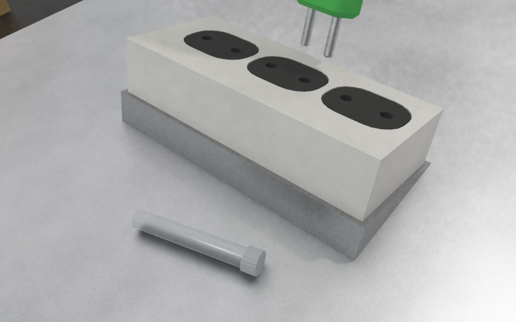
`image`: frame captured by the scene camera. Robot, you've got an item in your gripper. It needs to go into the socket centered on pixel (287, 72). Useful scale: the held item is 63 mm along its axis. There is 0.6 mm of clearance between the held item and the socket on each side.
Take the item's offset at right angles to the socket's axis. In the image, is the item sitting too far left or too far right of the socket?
Right
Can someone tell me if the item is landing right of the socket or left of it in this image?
It's landing right of it.
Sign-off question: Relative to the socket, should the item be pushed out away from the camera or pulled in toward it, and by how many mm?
In toward the camera, 13.1 mm
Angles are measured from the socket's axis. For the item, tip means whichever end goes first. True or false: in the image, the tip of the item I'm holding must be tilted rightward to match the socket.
True
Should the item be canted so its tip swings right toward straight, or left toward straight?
Right
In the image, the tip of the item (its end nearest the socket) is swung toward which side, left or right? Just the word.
left
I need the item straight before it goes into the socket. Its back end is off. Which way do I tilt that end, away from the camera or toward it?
Toward the camera.
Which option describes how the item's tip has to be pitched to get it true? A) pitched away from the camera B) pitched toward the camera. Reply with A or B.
A
